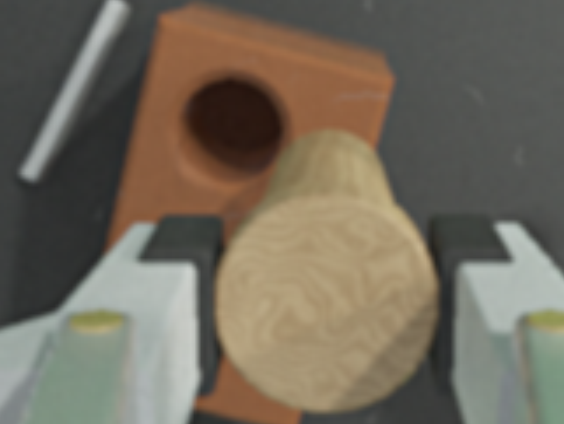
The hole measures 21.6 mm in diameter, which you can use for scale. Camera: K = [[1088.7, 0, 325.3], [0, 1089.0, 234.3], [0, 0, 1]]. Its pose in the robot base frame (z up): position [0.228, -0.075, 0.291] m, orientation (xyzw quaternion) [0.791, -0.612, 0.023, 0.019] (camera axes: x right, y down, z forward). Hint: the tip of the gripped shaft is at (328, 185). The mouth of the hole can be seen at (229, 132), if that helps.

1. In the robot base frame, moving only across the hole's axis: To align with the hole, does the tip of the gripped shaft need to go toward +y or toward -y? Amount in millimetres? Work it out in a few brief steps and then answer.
Move to the right ≈ -19.8 mm, along [0.25, -0.97, 0.06]
Move toward the bottom of the picture ≈ -8.0 mm, along [-0.94, -0.26, -0.23]
y: -19.8 × -0.97 + -8.0 × -0.26 = 21.3 mm
Final answer: 21.3 mm +y
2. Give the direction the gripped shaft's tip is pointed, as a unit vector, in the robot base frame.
[0.21, -0.01, -0.98]
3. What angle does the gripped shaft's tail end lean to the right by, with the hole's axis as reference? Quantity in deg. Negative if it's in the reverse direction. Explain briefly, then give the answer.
Tip at (328, 185)
50 mm back along its center line: (327, 239)
If it were straight, that would be at (328, 252)
The difference has a component of 1.0 px to the left
At about 6.93 px/mm, that's 1.0 / 6.93 = 0.1 mm
Its tail end leans asin(0.1 / 50) = 0° that way
Final answer: 0
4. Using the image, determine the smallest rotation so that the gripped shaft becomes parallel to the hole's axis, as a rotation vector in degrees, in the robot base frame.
[1, -2, 0]
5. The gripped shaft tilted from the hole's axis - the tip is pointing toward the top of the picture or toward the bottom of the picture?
down
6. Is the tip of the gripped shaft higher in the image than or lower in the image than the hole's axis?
lower
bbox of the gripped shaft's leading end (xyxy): [272, 130, 383, 240]
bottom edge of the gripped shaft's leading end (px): (328, 240)
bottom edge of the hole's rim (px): (230, 185)
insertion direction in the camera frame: [0.00, -0.24, 0.97]
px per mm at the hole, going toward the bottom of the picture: 5.0
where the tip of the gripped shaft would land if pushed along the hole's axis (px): (328, 172)
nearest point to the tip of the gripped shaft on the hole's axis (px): (222, 143)
